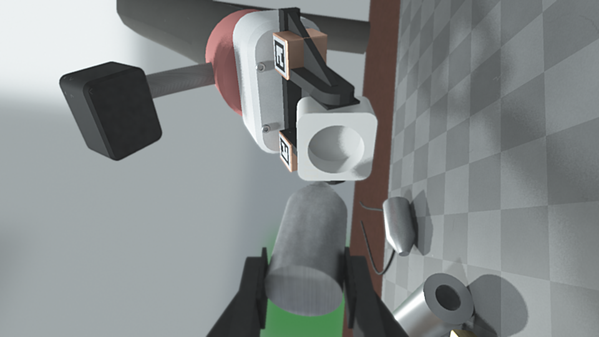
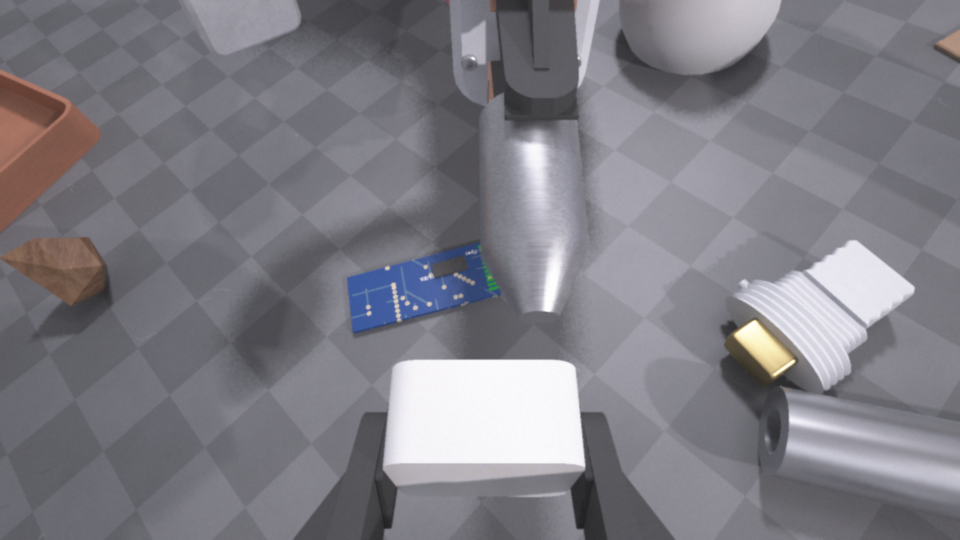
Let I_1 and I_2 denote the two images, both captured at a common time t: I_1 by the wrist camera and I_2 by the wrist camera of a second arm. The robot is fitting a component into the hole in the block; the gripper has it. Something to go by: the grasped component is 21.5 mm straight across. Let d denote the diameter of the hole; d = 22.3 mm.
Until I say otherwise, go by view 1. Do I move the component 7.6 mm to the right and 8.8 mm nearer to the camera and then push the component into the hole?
No. Swing the component's rear end 8.7° to the right, pivoting on its leading end. Then make that move, and slide it straight in.
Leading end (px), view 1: (320, 188)
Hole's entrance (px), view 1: (335, 150)
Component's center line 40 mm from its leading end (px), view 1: (305, 274)
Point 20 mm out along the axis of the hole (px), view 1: (340, 180)
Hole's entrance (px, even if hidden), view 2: (487, 391)
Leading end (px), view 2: (538, 317)
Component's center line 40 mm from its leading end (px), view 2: (528, 142)
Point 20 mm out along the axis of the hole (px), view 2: (486, 297)
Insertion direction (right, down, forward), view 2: [0.00, 0.85, -0.53]
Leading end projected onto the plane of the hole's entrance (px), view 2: (542, 378)
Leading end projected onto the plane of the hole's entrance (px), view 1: (319, 170)
